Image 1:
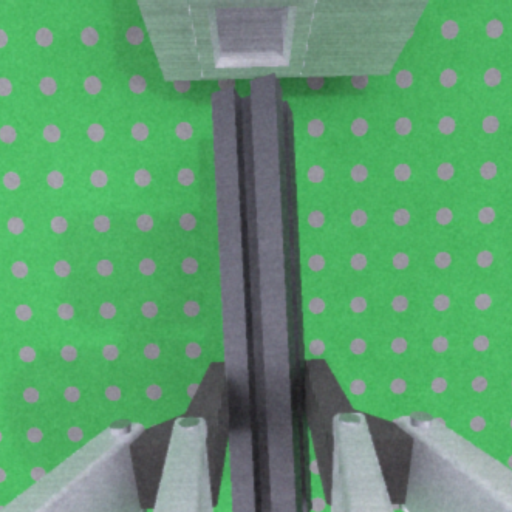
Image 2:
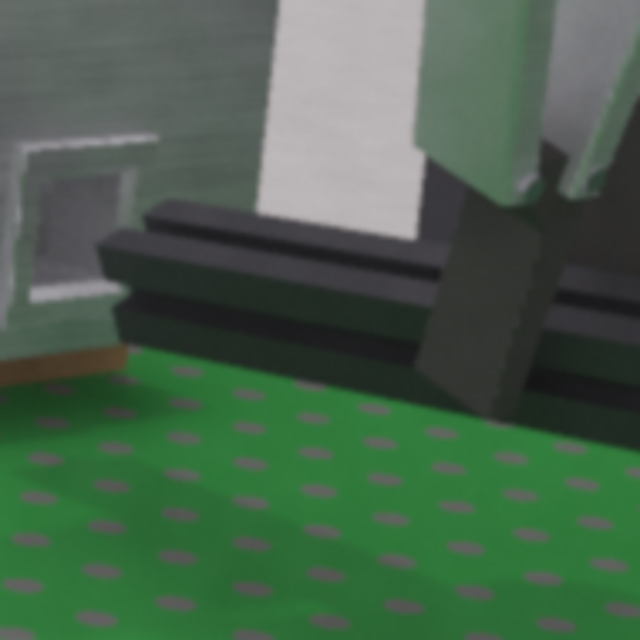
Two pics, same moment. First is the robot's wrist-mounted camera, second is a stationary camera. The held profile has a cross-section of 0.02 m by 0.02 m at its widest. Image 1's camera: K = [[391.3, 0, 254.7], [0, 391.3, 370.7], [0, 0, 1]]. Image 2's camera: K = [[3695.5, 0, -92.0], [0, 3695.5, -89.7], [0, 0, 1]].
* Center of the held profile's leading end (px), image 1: (253, 104)
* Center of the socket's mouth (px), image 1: (252, 40)
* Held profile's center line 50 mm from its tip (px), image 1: (261, 263)
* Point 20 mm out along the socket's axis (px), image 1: (254, 111)
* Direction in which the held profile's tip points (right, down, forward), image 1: [-0.05, -1.00, -0.01]
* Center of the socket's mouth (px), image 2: (84, 233)
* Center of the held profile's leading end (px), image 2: (143, 270)
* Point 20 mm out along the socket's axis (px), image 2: (159, 258)
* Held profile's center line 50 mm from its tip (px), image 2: (350, 309)
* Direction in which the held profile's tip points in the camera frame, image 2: [-0.67, -0.06, 0.74]
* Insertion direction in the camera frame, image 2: [-0.65, -0.16, 0.74]
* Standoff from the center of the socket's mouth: 16.4 mm
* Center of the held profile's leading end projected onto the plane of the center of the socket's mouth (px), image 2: (82, 249)
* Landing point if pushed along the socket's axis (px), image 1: (252, 47)

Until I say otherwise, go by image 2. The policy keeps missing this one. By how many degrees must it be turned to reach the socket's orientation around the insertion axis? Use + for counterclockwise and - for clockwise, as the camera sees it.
-21°

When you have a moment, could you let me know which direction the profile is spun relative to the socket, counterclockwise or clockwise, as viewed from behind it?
Counterclockwise

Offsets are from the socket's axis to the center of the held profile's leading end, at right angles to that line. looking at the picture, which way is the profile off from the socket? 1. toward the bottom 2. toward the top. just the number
1

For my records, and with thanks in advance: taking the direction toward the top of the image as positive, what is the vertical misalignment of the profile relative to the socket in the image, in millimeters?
-2.9 mm

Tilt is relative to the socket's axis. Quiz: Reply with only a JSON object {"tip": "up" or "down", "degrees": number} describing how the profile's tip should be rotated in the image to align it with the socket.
{"tip": "up", "degrees": 6}

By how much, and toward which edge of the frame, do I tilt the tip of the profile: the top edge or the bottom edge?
6° toward the top edge

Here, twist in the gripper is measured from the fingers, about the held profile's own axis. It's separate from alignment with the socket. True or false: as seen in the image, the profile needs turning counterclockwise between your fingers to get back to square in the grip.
False

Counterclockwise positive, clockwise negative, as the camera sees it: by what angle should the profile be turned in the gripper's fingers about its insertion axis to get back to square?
-19°
